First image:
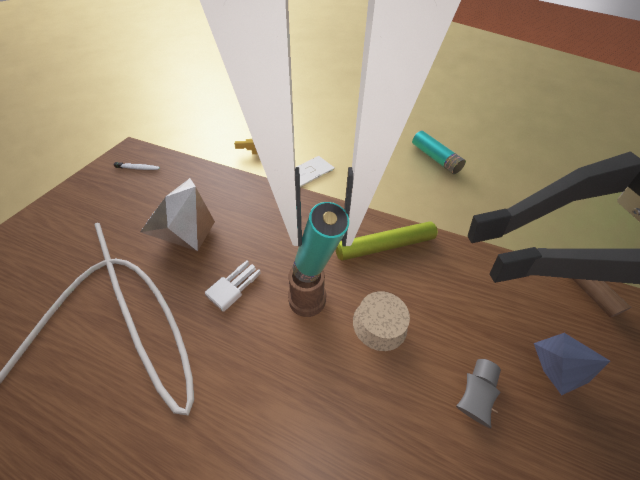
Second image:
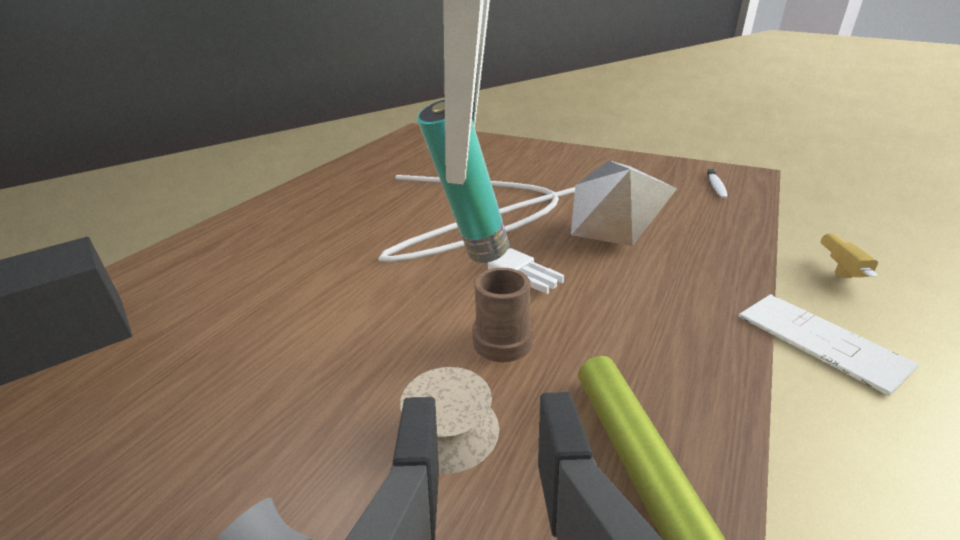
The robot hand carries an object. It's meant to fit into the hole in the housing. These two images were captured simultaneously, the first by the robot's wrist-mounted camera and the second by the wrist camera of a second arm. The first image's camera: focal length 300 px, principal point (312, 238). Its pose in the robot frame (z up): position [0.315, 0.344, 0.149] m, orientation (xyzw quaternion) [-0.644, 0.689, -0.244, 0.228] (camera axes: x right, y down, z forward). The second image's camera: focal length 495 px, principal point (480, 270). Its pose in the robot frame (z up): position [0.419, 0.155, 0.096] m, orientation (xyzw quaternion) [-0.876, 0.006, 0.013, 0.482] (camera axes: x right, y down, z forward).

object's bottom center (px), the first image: (306, 268)
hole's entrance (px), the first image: (306, 275)
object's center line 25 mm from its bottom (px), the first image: (313, 253)
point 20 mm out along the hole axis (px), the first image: (306, 258)
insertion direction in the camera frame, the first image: [0.00, 0.63, 0.78]
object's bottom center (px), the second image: (488, 249)
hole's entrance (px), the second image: (502, 281)
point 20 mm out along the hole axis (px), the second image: (502, 242)
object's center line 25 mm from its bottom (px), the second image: (472, 202)
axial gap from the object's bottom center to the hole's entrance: 17.1 mm
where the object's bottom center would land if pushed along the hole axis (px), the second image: (489, 282)
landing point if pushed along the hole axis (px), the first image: (307, 282)

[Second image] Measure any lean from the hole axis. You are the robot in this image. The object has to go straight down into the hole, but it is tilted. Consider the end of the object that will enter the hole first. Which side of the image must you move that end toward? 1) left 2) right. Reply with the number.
1

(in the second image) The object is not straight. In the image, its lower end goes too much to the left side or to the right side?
right

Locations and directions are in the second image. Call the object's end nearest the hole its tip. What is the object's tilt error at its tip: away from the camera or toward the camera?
The tip is off by 9° away from the camera.

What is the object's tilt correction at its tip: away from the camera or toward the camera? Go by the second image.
The tip needs 9° toward the camera.

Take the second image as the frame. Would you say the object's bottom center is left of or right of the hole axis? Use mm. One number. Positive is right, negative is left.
-5.7

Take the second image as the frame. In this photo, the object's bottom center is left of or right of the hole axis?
left

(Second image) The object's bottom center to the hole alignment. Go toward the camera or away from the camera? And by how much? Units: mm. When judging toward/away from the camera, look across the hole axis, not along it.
0.2 mm away

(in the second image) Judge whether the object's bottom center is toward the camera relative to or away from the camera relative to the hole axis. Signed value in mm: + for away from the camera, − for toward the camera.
-0.2

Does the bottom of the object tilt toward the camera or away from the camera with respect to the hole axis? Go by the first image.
away
